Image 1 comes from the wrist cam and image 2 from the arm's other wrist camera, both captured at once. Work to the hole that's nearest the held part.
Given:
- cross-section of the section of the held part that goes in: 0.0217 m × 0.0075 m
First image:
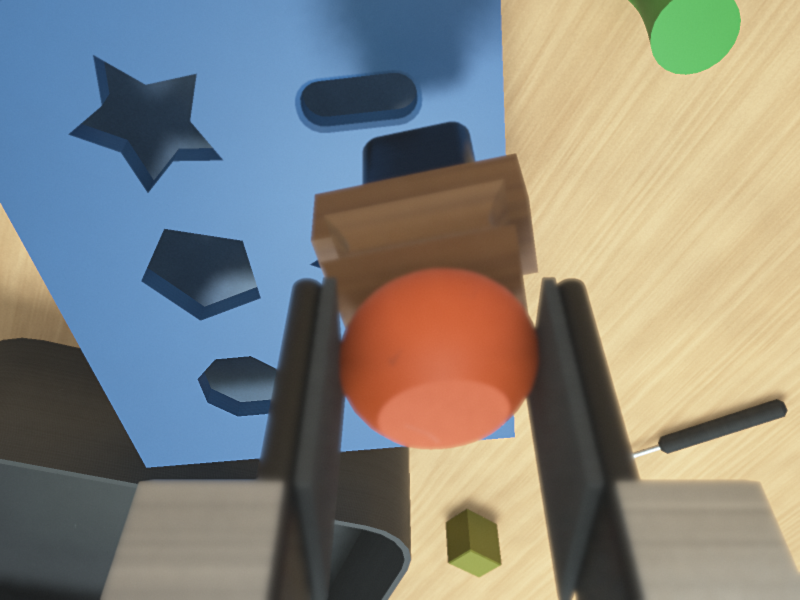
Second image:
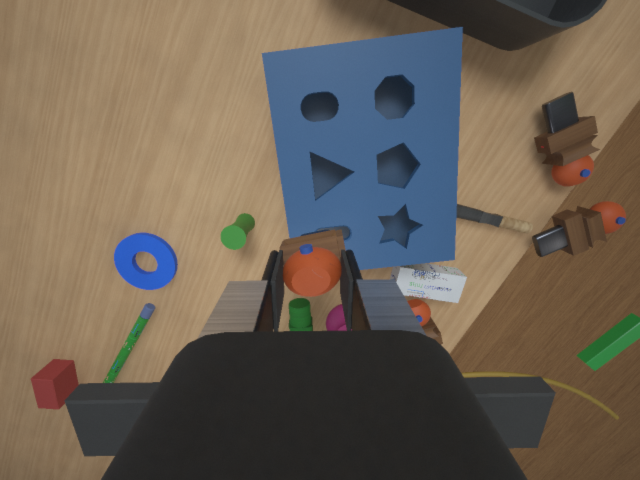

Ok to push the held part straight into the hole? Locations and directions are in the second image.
No. Turn the held part 6 deg clockwise, as seen from its rear end. Move the held part 11.5 mm to the right and 3.9 mm away from the viewer. Then slide it straight in.
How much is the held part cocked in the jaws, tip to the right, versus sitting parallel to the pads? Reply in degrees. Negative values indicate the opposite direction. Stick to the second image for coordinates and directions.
3
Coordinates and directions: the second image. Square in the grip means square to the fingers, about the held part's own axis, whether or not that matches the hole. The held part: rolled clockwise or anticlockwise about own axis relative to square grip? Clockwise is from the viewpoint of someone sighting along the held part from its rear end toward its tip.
anticlockwise
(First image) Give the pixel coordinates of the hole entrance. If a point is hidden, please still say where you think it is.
(358, 102)
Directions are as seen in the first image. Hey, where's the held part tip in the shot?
(416, 144)
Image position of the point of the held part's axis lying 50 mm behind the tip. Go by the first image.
(433, 316)
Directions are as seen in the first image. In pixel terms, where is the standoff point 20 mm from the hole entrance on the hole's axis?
(354, 150)
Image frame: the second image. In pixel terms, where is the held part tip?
(315, 236)
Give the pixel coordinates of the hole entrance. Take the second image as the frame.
(332, 235)
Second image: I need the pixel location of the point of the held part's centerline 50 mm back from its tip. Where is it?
(312, 265)
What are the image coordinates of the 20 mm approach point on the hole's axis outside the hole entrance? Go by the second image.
(334, 244)
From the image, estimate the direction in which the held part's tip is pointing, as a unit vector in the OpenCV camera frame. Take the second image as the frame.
[0.03, -0.31, 0.95]
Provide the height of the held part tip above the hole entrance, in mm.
12.7 mm
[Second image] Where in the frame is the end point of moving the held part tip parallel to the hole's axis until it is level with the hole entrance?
(315, 231)
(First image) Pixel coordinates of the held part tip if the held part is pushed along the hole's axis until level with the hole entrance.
(414, 114)
